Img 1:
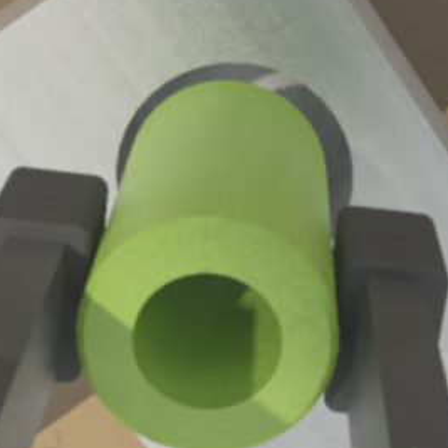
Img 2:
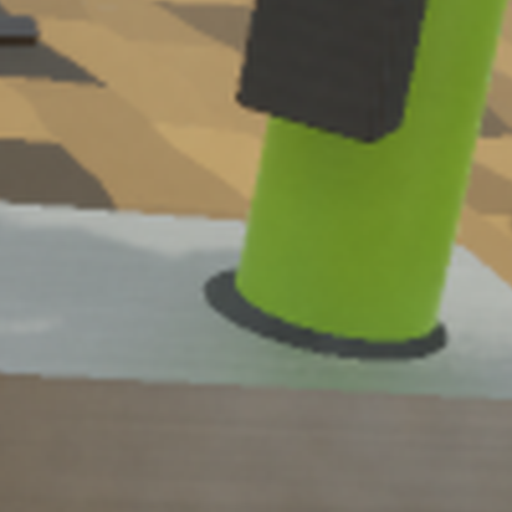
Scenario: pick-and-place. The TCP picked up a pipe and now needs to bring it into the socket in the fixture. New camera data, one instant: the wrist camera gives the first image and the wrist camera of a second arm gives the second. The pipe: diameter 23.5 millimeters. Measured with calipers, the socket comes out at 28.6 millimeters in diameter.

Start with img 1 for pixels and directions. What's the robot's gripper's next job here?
It's lined up and straight, so push it straight in.
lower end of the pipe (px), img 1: (227, 176)
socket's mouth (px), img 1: (234, 178)
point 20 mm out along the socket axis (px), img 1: (229, 238)
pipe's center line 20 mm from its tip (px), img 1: (220, 235)
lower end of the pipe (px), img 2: (336, 300)
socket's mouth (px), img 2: (325, 311)
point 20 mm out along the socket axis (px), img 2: (359, 145)
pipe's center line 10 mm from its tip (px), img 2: (353, 218)
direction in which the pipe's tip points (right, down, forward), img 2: [-0.18, 0.96, 0.22]
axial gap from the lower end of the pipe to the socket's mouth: 0.001 m
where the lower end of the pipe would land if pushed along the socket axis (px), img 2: (333, 311)
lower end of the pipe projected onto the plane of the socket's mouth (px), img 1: (228, 172)
